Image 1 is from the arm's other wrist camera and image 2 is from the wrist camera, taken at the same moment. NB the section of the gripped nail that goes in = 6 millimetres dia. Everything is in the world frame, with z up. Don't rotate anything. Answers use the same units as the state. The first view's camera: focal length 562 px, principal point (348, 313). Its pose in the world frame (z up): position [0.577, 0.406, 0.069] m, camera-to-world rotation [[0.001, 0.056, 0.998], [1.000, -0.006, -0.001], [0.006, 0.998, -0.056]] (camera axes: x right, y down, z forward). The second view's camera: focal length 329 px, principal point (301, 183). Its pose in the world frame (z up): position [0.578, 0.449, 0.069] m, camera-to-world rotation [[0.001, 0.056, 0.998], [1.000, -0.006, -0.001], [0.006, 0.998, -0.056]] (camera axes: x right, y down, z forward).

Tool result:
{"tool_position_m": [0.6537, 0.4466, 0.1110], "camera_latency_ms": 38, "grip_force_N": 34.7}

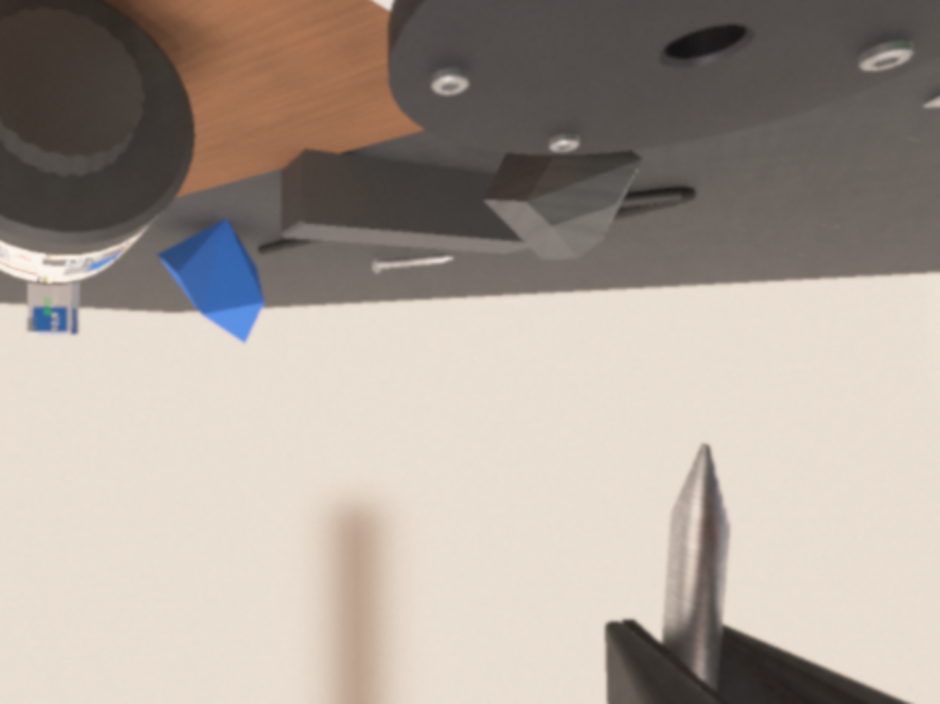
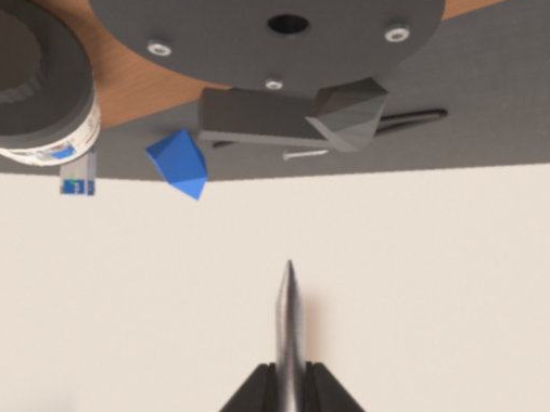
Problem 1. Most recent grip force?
34.7 N

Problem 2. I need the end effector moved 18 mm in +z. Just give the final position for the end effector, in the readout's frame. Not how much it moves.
[0.6537, 0.4466, 0.1290]

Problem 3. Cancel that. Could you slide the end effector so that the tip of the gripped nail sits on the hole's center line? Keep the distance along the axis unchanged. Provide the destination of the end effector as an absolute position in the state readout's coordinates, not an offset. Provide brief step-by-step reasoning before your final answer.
Now at [0.6537, 0.4466, 0.1110]
Move by [-0.0028, 0.0000, 0.0000]
x: 0.6537 - 0.0028 = 0.6509
y: 0.4466 + 0.0000 = 0.4466
z: 0.1110 + 0.0000 = 0.1110
Answer: [0.6509, 0.4466, 0.1110]
